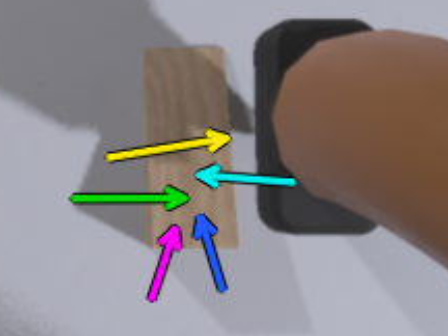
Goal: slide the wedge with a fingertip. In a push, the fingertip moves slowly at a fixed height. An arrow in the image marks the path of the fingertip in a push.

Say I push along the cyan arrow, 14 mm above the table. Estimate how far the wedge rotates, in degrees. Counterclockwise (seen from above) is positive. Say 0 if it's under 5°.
0
